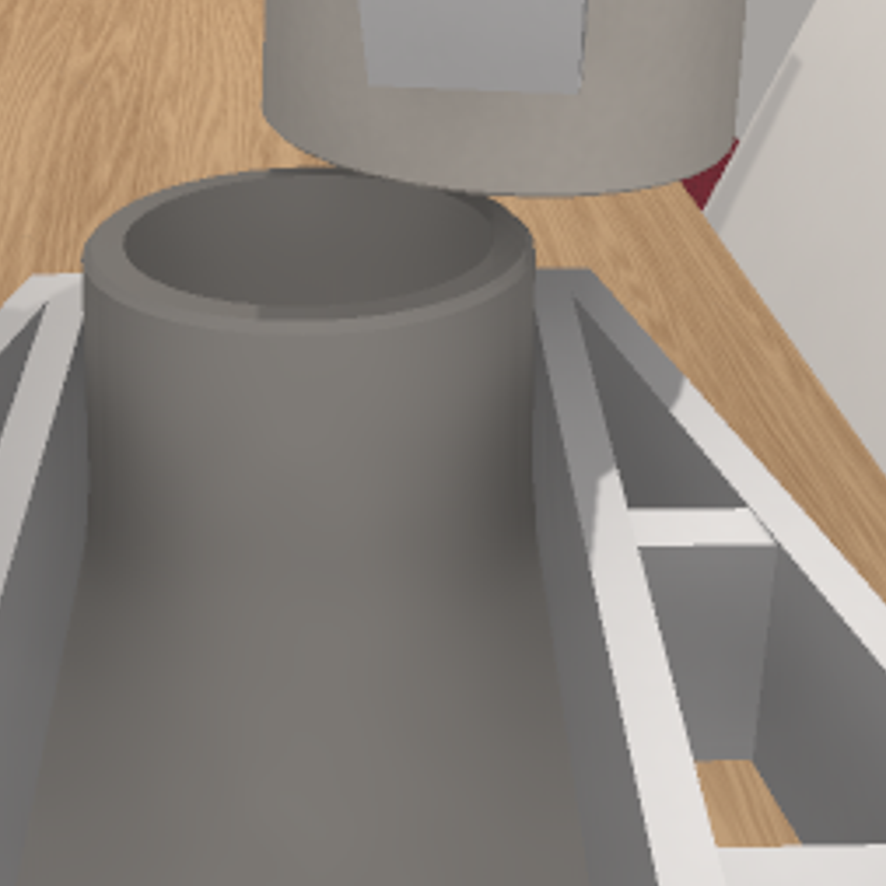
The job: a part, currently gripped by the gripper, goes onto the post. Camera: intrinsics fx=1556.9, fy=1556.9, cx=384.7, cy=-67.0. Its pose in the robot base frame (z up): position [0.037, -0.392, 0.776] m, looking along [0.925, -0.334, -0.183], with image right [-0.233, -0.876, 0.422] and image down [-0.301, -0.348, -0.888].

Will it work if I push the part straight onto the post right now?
No. Tilt the part's rear end 2.7° left, pivoting on its leading end. Move the part 10.6 mm left and 12.8 mm closer to the camera. Then guide it straight on.
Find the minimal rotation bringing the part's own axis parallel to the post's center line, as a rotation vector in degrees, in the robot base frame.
[-2, 2, -1]
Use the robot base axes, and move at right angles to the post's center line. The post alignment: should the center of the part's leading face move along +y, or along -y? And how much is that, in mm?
12.9 mm +y
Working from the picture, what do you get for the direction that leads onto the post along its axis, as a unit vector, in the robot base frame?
[-0.15, -0.40, -0.90]
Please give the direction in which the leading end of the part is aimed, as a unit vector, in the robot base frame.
[-0.11, -0.36, -0.92]
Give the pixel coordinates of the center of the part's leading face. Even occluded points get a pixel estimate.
(495, 116)
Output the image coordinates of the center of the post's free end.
(309, 233)
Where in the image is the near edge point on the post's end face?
(294, 320)
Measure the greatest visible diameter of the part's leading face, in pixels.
472
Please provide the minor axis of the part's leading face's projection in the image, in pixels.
141
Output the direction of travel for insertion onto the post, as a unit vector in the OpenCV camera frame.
[0.00, 0.99, 0.16]
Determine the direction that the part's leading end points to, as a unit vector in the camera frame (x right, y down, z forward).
[-0.04, 0.98, 0.19]
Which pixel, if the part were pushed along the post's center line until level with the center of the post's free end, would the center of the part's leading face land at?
(495, 160)
